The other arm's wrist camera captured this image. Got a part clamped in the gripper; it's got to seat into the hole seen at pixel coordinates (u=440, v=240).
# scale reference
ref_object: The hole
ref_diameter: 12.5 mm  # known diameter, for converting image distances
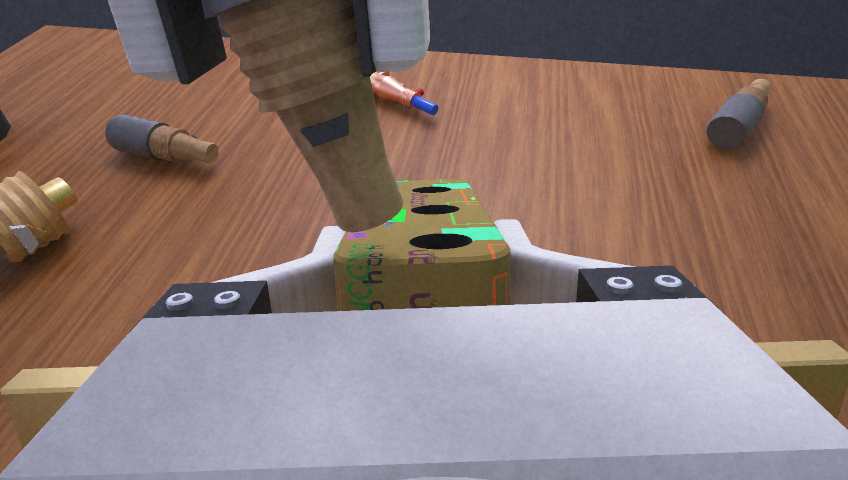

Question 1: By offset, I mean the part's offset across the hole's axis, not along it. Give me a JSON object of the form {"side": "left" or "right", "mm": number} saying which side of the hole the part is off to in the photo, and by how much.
{"side": "left", "mm": 12.7}
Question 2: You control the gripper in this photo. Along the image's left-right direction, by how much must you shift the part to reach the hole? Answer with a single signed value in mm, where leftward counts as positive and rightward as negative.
-12.7 mm
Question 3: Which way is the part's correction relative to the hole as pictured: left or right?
Right
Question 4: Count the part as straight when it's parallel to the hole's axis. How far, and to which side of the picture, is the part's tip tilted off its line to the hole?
16° to the right
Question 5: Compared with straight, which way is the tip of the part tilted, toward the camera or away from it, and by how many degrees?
Away from the camera, 13°
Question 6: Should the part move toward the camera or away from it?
away
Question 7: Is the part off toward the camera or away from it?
toward
